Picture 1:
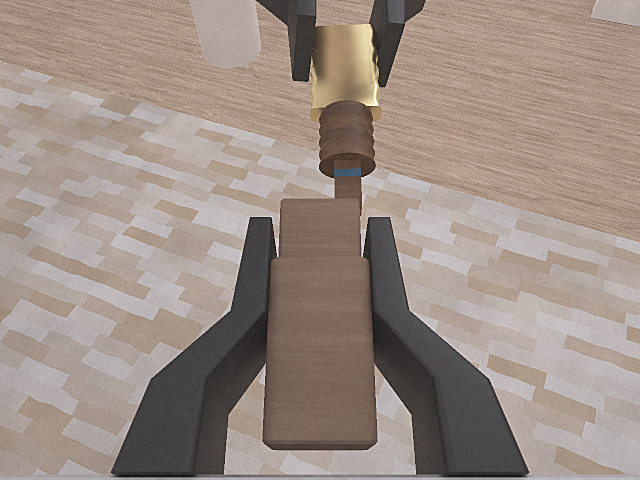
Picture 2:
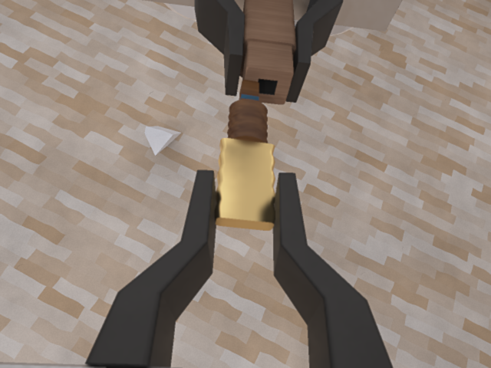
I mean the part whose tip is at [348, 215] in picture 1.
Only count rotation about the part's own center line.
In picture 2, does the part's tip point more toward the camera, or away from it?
Away

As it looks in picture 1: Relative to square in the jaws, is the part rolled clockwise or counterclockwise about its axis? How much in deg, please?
Counterclockwise, 9°

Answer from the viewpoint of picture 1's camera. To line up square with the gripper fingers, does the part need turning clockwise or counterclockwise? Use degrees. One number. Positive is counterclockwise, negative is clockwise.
-9

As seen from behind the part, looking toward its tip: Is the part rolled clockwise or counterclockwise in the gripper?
Clockwise

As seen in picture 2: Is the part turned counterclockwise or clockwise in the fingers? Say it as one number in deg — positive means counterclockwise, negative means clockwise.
-9
